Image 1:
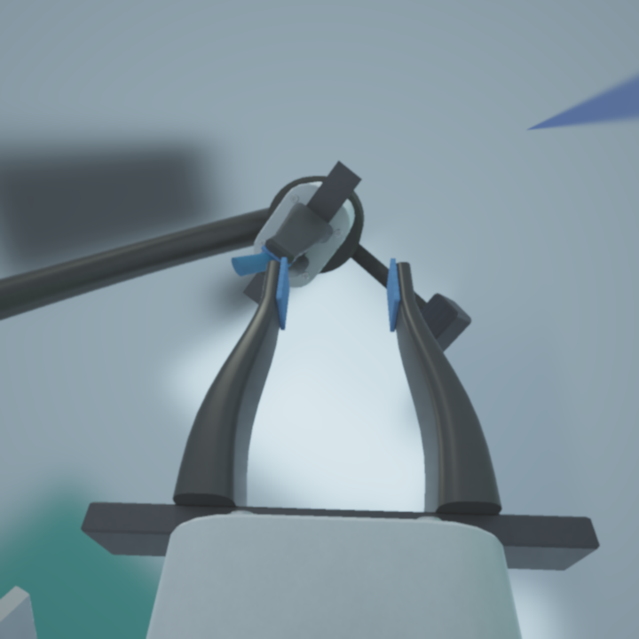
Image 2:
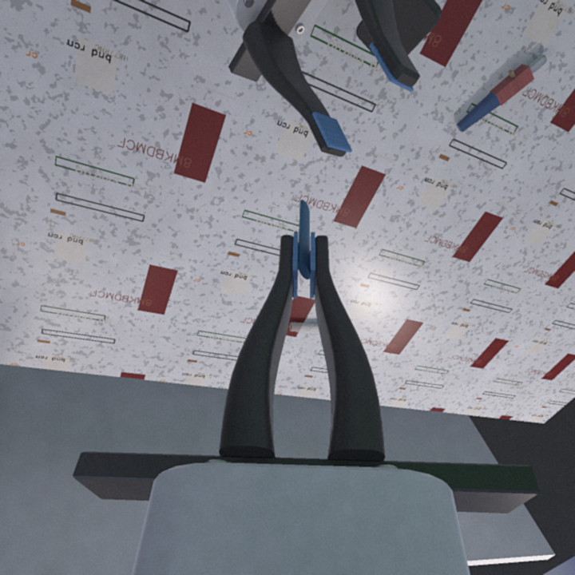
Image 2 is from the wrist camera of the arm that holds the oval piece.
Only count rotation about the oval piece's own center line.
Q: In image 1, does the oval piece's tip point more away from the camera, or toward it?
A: Toward
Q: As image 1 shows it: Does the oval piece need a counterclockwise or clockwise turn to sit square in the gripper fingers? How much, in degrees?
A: 24° counterclockwise
